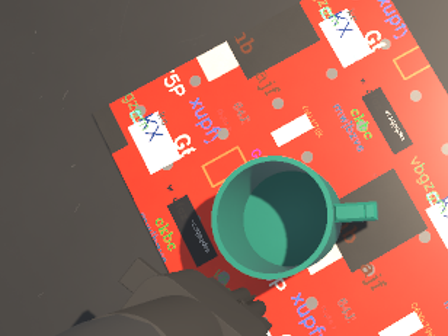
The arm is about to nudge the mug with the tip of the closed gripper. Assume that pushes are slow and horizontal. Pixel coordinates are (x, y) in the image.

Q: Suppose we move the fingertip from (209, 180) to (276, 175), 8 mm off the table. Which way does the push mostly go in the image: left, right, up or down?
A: right

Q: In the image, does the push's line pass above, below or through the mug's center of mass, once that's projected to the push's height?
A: Above it

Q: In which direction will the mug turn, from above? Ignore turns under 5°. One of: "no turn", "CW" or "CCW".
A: CW
